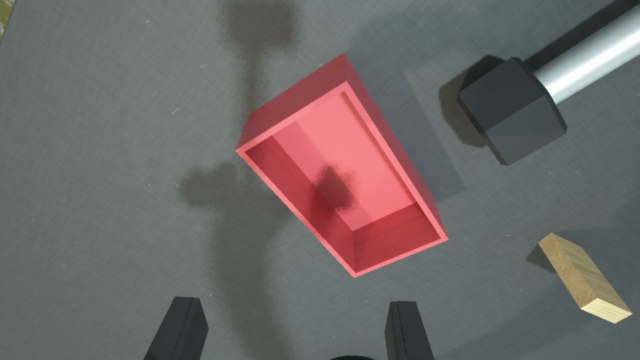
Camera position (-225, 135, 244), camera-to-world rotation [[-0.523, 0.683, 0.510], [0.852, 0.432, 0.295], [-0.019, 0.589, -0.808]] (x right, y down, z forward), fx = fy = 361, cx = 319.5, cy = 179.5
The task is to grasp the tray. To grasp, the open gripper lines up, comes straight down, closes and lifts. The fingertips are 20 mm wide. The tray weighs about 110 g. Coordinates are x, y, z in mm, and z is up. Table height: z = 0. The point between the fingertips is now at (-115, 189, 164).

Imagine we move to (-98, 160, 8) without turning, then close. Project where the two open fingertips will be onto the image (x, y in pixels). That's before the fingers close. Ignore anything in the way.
(218, 122) and (312, 123)

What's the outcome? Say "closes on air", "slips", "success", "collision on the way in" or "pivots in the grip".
success

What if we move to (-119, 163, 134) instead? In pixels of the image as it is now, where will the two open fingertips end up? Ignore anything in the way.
(169, 226) and (334, 229)

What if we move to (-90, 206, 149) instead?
(229, 323) and (378, 326)

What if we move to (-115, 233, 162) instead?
(305, 344) and (470, 347)

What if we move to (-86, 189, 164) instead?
(179, 347) and (343, 351)
